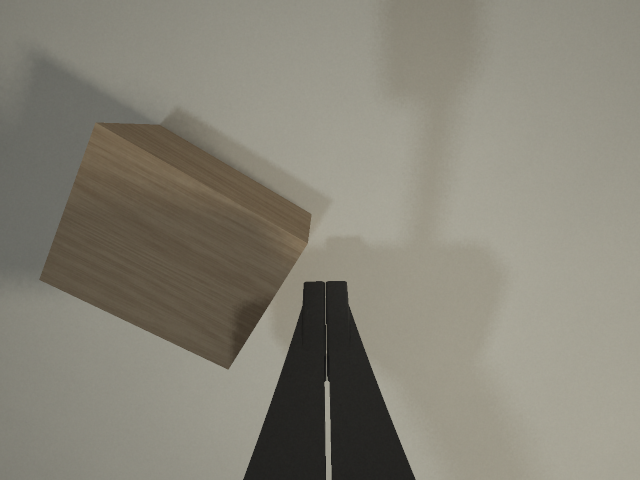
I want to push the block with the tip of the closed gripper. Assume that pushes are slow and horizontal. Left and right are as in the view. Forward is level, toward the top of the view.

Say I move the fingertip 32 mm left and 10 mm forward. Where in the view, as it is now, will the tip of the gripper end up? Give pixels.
(240, 271)

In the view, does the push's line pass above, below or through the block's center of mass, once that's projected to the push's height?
Through it

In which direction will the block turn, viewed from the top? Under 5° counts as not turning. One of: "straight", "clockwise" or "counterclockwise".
straight

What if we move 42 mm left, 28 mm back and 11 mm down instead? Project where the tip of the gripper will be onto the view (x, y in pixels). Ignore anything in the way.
(230, 338)

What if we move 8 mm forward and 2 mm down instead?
(325, 275)

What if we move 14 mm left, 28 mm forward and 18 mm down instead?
(291, 214)

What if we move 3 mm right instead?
(334, 295)

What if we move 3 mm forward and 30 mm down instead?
(324, 259)
